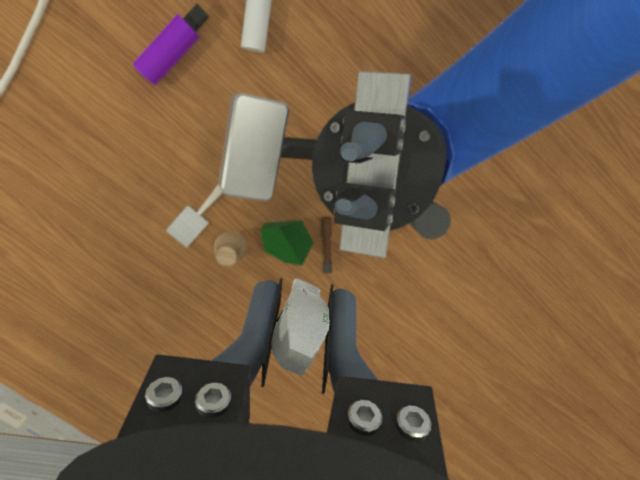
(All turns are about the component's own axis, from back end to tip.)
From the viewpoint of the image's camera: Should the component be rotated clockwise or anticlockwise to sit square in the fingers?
Anticlockwise
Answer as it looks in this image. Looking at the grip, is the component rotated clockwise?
Yes
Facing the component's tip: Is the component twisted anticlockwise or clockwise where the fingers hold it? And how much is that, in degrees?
19° anticlockwise
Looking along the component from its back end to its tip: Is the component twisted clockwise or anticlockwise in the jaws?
Clockwise
